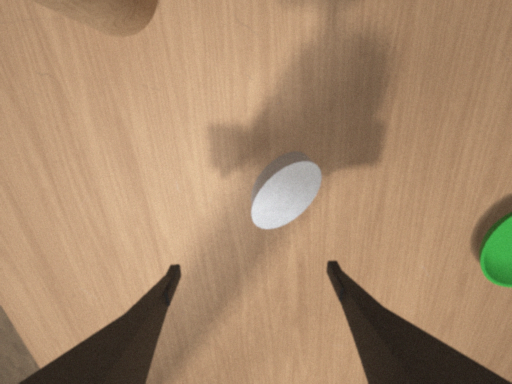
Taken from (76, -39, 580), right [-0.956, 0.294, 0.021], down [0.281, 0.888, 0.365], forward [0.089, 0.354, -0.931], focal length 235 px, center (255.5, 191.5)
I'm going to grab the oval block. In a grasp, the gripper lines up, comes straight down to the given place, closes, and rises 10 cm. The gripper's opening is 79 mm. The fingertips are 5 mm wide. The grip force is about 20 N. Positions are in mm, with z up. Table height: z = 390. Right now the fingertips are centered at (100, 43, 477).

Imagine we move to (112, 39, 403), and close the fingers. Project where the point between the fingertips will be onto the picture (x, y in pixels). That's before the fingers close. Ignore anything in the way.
(238, 209)

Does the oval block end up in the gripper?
No.
